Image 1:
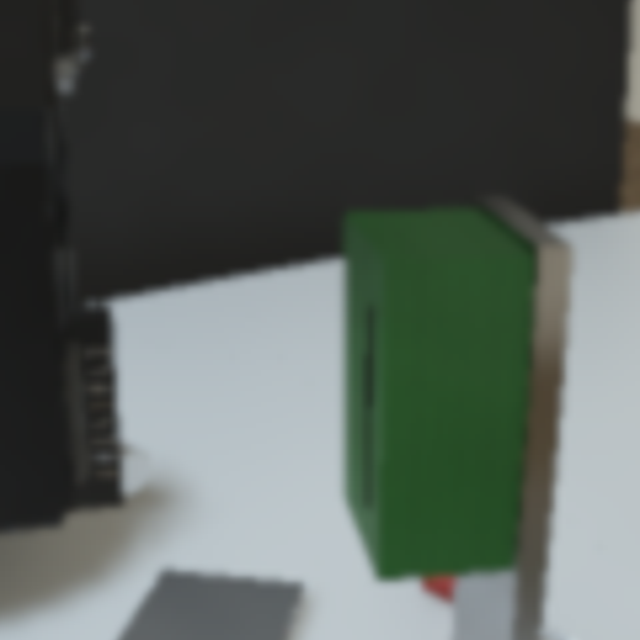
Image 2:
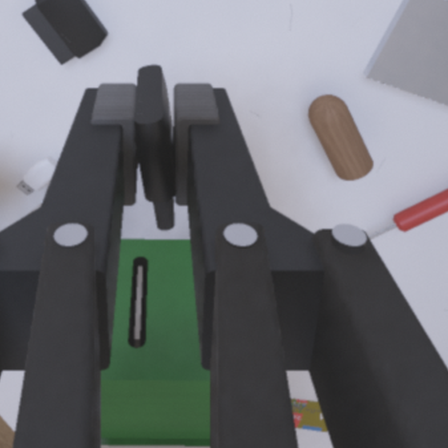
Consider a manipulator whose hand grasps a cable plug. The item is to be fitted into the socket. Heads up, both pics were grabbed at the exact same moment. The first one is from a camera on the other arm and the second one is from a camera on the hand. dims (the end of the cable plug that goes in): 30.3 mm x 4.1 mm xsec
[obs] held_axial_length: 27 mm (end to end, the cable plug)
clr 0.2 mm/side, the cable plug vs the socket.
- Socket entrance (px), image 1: (368, 410)
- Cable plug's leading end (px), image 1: (116, 407)
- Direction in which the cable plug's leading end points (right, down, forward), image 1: [0.95, -0.11, 0.29]
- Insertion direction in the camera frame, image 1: [0.98, -0.06, 0.16]
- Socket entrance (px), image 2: (138, 297)
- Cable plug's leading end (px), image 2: (165, 189)
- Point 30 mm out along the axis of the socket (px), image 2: (137, 205)
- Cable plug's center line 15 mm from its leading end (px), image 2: (156, 135)
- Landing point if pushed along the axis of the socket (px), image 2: (164, 297)
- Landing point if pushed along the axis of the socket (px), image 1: (360, 394)
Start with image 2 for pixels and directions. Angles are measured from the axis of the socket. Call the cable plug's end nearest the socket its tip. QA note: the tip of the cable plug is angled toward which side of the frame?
Right
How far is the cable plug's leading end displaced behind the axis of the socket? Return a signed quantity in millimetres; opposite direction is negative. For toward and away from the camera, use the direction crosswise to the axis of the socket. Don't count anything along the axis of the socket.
0.0
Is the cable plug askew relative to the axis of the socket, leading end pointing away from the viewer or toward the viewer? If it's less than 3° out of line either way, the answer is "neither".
neither
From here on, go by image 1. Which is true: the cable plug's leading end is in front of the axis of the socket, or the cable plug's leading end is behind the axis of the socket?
Behind
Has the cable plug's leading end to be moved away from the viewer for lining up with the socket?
No
